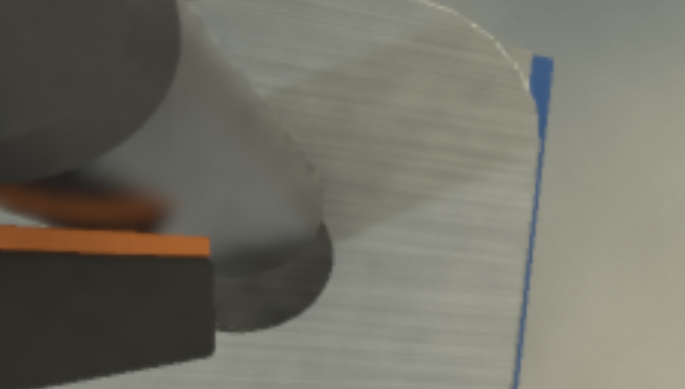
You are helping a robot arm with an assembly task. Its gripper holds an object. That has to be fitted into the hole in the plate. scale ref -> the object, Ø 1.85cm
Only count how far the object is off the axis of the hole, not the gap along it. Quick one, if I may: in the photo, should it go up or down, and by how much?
Down, 6.2 mm

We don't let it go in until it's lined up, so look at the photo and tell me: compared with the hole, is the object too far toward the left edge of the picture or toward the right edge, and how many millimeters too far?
Toward the left edge, 0.6 mm

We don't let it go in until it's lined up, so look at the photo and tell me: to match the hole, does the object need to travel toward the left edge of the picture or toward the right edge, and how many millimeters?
Toward the right edge, 0.6 mm

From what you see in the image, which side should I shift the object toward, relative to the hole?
The right

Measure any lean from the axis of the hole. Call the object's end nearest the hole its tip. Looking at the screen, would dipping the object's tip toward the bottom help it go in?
No
